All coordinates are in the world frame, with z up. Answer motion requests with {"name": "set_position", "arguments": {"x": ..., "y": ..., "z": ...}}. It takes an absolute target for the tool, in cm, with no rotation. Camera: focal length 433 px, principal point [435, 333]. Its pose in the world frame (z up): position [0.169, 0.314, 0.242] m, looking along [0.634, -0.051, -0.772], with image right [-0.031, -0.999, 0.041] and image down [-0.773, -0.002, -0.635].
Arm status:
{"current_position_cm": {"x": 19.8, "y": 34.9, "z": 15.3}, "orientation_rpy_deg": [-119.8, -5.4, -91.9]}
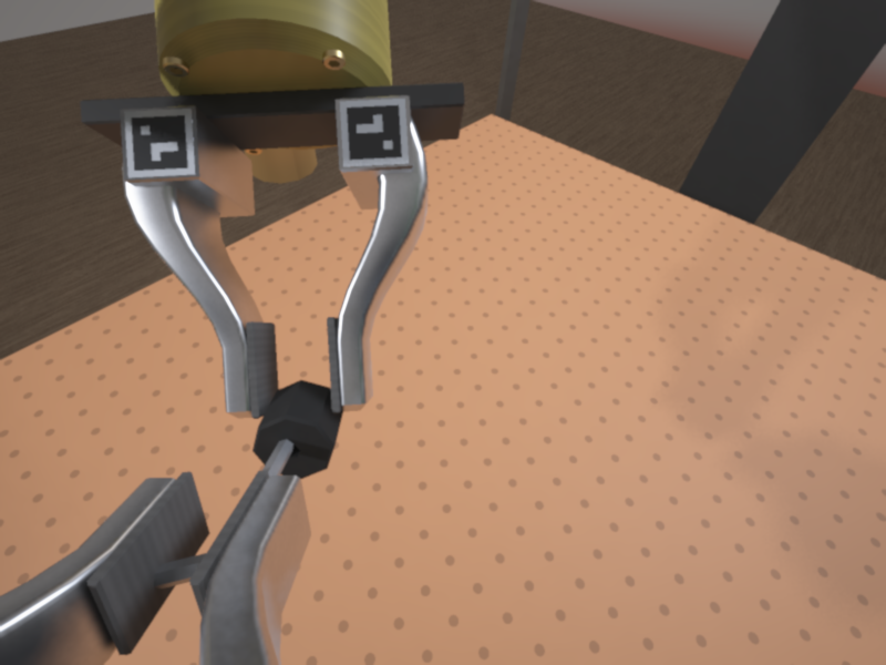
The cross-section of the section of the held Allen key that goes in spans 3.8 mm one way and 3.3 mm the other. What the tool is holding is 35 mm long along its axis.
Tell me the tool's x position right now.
19.8 cm
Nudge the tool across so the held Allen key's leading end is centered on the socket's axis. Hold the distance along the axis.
{"name": "set_position", "arguments": {"x": 19.7, "y": 34.8, "z": 15.1}}
